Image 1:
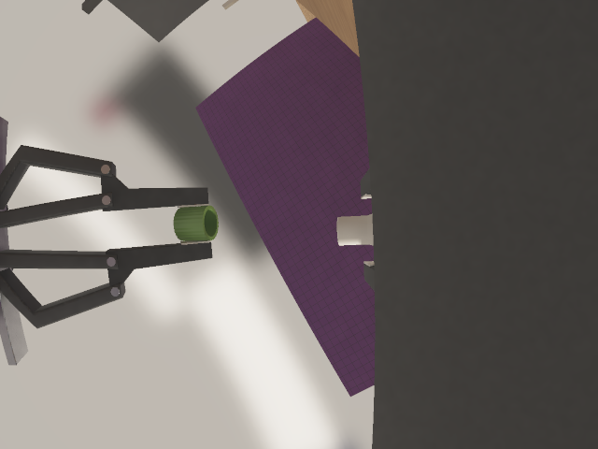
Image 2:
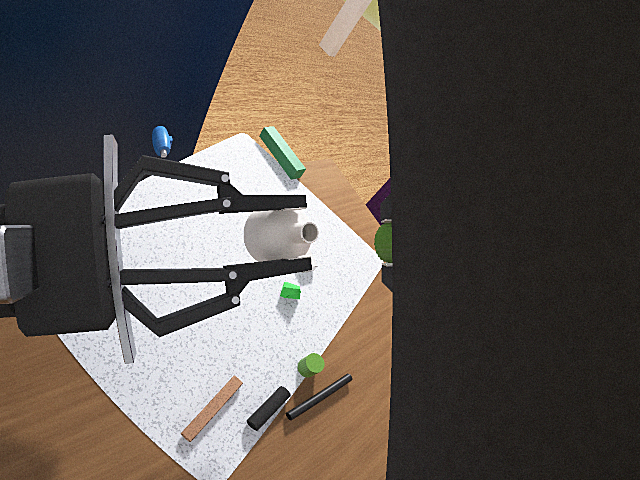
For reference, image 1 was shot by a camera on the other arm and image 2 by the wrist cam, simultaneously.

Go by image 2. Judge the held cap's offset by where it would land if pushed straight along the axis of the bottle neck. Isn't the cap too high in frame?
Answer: No

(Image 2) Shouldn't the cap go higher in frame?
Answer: Yes

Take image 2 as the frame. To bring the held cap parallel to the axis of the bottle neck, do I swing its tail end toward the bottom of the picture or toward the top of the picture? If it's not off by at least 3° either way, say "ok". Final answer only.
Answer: ok

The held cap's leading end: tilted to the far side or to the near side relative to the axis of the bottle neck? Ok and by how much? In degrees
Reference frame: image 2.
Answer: 0°
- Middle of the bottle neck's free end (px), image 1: x=338, y=231
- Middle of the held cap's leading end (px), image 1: x=210, y=222
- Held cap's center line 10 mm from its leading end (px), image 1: x=194, y=223
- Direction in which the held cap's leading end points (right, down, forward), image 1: [0.98, -0.04, -0.20]
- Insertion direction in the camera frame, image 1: [0.98, -0.04, -0.20]
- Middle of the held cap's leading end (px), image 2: x=388, y=242
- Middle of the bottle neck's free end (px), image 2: x=309, y=232
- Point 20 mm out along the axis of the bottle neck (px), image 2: x=329, y=231
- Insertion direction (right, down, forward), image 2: [-0.58, 0.02, 0.82]
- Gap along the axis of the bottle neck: 65.6 mm
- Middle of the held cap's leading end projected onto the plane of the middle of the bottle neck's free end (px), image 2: x=310, y=243
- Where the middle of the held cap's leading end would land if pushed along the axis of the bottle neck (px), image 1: x=337, y=216

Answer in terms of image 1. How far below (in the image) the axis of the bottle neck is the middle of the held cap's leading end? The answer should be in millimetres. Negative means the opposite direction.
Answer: -6.9

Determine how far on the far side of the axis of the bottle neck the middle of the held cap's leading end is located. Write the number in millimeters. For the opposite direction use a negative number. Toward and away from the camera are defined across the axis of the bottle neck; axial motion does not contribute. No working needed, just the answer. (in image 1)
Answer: -0.3
